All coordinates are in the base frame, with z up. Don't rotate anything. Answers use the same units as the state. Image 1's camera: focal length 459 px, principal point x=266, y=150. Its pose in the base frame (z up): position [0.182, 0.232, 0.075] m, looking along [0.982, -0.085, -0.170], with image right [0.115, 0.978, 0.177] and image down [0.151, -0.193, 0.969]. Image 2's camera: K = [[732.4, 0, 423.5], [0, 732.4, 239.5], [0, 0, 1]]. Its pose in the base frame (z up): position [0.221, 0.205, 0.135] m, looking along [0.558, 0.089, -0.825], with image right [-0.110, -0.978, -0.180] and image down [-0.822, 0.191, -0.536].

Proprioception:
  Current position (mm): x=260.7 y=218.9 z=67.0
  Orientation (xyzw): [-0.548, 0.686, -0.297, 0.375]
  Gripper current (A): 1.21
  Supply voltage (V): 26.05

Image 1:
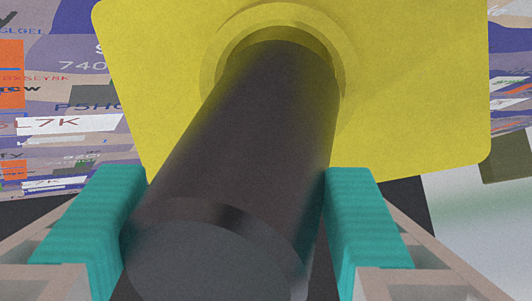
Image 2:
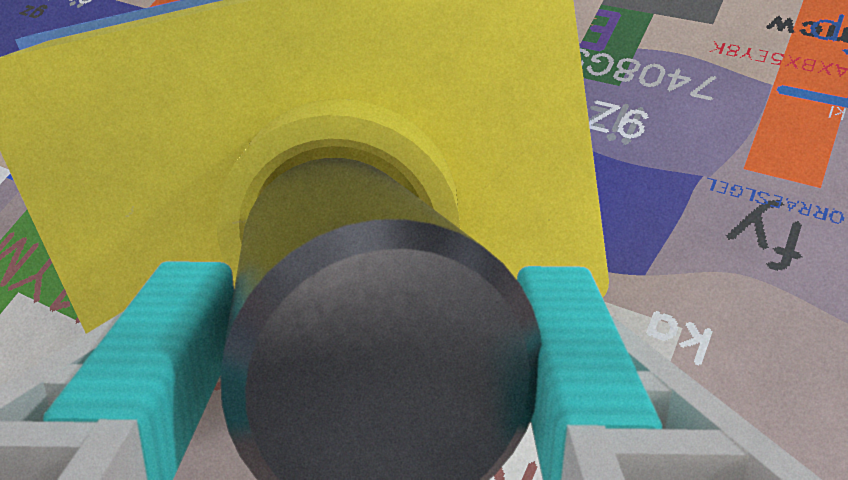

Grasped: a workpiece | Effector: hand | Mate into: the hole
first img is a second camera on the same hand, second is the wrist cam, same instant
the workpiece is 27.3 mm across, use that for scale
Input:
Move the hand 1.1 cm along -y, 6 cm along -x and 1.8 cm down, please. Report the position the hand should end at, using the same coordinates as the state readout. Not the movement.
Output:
x=200.7 y=207.9 z=49.0
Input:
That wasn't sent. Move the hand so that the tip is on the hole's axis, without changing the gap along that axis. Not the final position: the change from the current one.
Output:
x=-0.2 y=-0.2 z=-0.2
